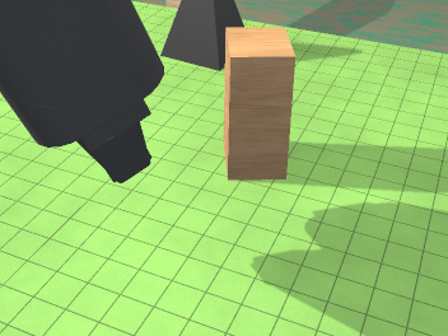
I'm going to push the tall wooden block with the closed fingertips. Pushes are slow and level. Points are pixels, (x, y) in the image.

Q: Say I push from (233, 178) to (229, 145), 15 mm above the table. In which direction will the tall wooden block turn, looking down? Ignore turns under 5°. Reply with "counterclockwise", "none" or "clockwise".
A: clockwise
